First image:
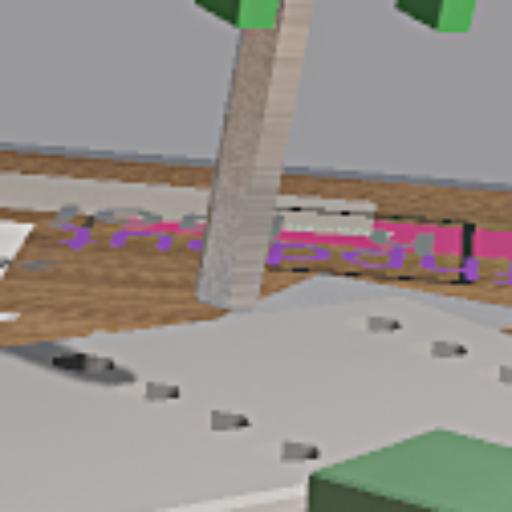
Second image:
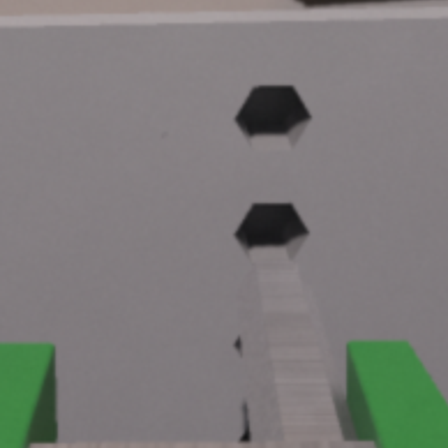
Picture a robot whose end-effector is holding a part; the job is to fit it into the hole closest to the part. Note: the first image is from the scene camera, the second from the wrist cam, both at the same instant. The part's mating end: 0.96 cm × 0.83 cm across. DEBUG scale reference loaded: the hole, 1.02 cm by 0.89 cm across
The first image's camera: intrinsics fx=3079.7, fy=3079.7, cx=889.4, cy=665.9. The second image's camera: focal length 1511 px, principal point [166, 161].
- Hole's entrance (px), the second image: [271, 234]
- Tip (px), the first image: [224, 301]
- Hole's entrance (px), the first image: [216, 420]

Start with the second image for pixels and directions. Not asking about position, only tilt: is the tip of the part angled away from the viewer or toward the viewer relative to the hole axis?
Away

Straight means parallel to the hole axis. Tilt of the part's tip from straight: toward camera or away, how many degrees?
Away, 9°
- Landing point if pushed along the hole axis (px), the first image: [220, 417]
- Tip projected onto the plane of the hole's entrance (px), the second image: [261, 240]

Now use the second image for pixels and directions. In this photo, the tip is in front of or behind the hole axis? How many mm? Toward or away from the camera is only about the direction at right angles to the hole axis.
Behind, 0.6 mm
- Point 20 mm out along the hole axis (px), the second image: [288, 293]
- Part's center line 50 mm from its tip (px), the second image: [302, 430]
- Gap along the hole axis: 17.0 mm

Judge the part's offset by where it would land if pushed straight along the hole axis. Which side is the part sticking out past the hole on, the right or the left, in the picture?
left

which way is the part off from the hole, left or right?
left

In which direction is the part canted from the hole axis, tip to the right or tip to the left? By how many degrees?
Right, 1°
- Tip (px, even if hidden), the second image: [274, 291]
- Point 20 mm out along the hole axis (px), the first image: [220, 282]
